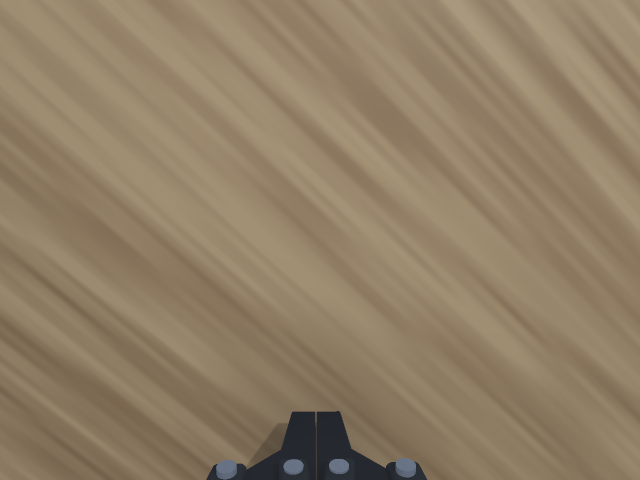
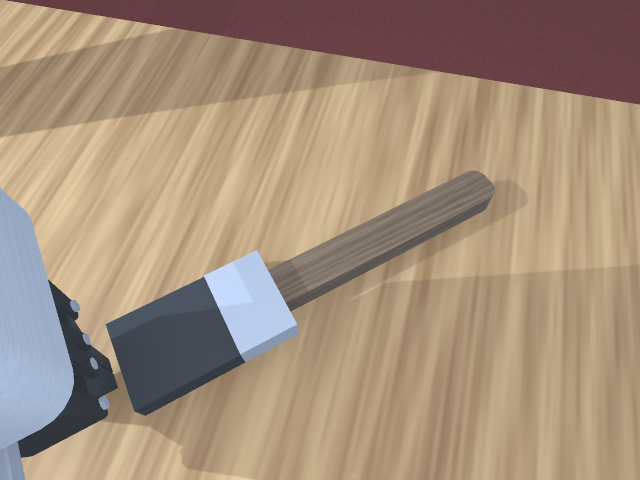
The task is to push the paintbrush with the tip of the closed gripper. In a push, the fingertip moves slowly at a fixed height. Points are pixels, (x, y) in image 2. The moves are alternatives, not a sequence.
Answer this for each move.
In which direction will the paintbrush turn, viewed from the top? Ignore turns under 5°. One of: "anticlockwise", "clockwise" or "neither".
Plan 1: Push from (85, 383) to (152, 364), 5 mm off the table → neither
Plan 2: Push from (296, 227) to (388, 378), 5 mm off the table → clockwise
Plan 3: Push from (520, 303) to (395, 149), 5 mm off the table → anticlockwise
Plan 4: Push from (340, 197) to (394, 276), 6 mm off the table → clockwise
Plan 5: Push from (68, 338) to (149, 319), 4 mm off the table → neither
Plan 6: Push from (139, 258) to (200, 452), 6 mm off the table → anticlockwise
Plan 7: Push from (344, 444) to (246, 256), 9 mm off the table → clockwise
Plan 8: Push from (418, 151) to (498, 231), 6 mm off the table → clockwise
